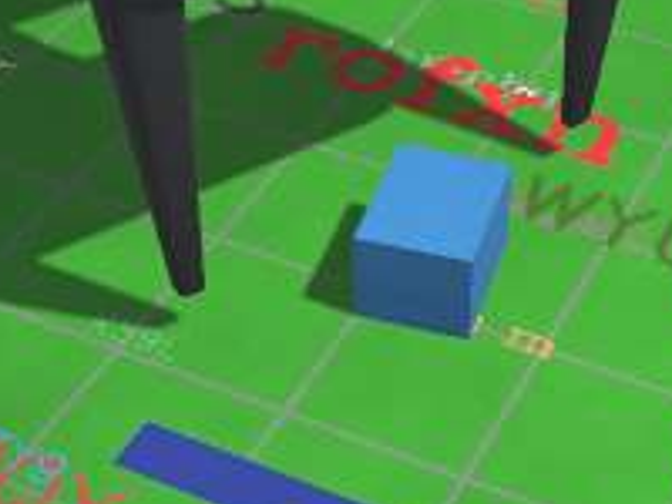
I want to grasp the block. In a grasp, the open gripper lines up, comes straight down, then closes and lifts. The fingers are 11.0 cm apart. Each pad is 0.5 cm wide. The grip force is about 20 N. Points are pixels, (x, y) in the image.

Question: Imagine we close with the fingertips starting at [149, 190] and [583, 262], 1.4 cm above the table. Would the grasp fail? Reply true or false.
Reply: false
